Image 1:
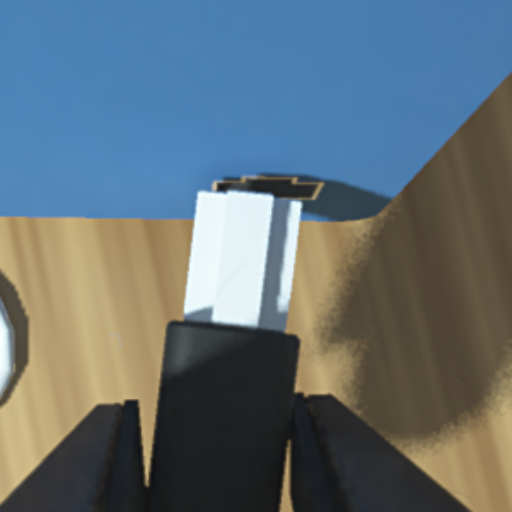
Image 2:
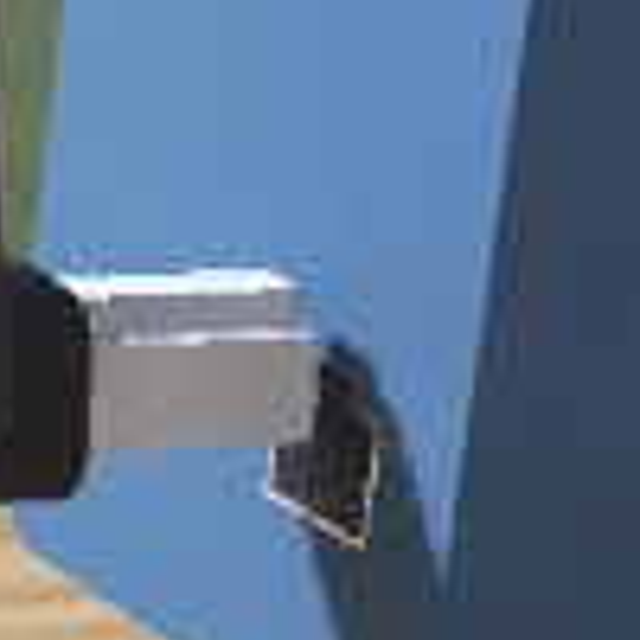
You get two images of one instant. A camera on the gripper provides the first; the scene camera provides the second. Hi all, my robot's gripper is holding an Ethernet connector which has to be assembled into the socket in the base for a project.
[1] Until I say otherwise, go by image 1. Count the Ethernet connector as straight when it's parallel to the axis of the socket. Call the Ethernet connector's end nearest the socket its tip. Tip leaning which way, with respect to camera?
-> Toward the camera.
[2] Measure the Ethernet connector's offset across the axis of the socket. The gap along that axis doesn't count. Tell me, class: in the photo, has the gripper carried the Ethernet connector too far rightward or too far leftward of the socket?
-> It has carried it too far leftward.
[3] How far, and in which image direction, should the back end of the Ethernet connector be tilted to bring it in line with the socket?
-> 6° to the right
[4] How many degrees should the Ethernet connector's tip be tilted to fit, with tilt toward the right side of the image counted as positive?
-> -6°
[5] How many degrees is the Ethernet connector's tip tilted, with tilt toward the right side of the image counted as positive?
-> 6°
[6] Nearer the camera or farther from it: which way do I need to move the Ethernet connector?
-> Farther from it.
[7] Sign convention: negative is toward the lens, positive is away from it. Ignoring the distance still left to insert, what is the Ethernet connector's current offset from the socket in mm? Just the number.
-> -5.3
